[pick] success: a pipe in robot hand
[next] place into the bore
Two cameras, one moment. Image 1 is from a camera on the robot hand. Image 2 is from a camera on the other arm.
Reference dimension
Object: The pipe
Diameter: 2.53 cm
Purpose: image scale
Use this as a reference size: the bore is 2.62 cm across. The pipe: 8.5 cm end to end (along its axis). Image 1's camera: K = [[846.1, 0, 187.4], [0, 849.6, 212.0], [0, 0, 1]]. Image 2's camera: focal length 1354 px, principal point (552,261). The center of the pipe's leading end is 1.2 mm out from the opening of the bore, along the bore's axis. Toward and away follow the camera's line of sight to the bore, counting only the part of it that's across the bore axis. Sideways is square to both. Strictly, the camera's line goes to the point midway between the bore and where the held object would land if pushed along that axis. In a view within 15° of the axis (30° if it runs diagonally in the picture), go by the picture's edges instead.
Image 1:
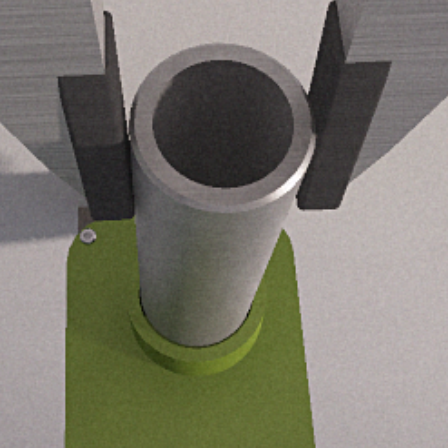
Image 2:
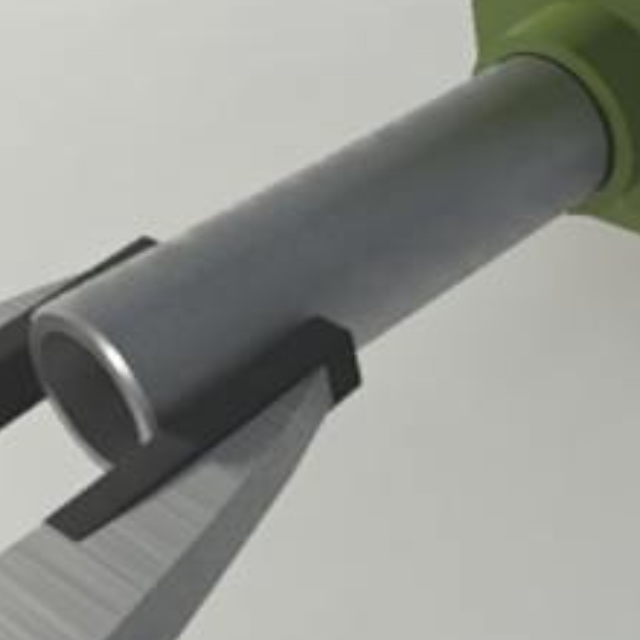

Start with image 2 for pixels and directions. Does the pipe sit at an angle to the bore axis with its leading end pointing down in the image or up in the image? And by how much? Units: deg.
down, 4°
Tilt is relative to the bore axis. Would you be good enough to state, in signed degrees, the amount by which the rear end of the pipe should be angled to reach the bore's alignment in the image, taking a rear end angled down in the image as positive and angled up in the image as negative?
+4°
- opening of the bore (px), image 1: (196,292)
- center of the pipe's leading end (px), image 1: (196,290)
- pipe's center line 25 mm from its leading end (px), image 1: (201,257)
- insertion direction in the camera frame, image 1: [0.01, 0.42, 0.91]
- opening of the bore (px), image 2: (548,127)
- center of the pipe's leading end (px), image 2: (543,131)
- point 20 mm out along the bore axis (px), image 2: (468,187)
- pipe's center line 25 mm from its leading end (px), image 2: (436,195)
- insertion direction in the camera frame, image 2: [0.60, -0.51, 0.62]
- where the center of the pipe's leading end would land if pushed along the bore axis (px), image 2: (548,127)
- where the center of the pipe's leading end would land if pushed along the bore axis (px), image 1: (196,292)
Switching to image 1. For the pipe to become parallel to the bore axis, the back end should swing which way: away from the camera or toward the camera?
away
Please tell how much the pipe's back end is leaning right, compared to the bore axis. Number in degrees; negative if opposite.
2
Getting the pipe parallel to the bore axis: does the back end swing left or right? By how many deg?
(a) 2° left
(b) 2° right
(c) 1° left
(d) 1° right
a
